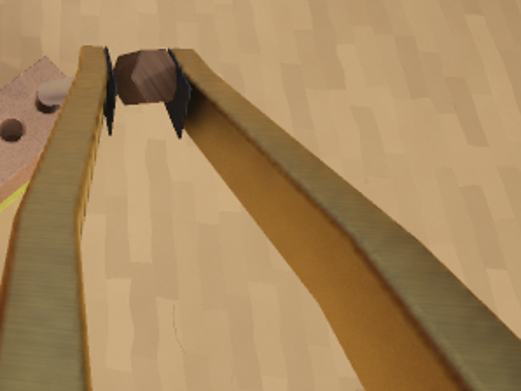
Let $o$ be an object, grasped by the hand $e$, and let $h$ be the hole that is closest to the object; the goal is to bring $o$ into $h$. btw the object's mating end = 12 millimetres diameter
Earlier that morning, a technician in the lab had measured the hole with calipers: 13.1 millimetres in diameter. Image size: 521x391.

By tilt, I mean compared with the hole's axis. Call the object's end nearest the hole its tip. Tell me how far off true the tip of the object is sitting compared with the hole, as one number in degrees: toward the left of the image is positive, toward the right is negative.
26°

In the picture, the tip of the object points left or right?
left

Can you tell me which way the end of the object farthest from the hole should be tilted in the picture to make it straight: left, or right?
Left

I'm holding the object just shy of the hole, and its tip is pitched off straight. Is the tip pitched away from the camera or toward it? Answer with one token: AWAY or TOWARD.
AWAY

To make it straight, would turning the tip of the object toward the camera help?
Yes
